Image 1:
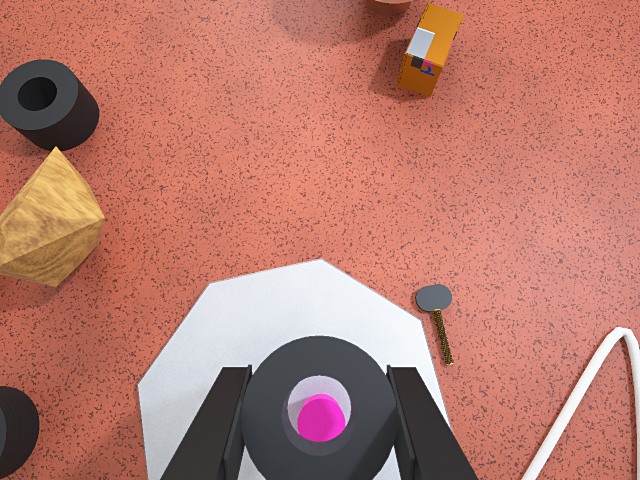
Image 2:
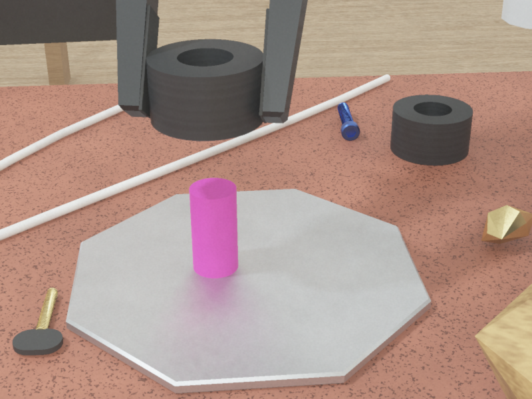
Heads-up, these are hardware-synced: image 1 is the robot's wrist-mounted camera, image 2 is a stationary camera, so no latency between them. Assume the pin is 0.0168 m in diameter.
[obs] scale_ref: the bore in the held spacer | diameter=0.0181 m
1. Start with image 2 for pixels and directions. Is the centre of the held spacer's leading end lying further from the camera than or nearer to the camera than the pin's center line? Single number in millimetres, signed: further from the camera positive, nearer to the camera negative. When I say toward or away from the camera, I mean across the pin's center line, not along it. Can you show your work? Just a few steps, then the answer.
Leading end at (207, 118), pin at (212, 188)
Gap along the axis ≈ 30.0 mm
Pushed straight on, it lands at (210, 198)
Its miss has a component of 10.1 px nearer to the camera
Scale that way ≈ 1.32 px/mm
Offset = 10.1 / 1.32 = 7.7 mm
Final answer: -7.7

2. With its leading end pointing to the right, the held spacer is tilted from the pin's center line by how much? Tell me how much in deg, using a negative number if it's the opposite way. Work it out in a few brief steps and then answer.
Leading end at (207, 118)
20 mm back along its center line: (205, 60)
If it were straight, that would be at (205, 60)
The difference has a component of 0.0 px to the left
At about 3.14 px/mm, that's 0.0 / 3.14 = 0.0 mm
Its tail end leans asin(0.0 / 20) = 0° that way
Final answer: 0

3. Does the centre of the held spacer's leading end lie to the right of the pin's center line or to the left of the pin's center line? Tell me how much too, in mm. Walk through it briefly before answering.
Leading end at (207, 118), pin at (212, 188)
Gap along the axis ≈ 30.0 mm
Pushed straight on, it lands at (210, 198)
Its miss has a component of 2.3 px to the left
Scale that way ≈ 2.86 px/mm
Offset = 2.3 / 2.86 = 0.8 mm
Final answer: left, 0.8 mm
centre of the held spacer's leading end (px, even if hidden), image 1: (319, 407)
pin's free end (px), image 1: (321, 424)
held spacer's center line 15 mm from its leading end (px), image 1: (319, 412)
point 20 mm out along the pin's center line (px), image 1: (321, 431)
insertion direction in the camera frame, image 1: [0.00, 0.27, 0.96]
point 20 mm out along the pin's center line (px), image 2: (210, 136)
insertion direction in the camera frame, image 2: [0.01, 0.88, 0.47]
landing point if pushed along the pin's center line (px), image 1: (319, 400)

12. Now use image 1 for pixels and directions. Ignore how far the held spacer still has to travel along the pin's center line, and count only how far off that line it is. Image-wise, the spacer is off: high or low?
High

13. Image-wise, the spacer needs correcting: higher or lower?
Lower
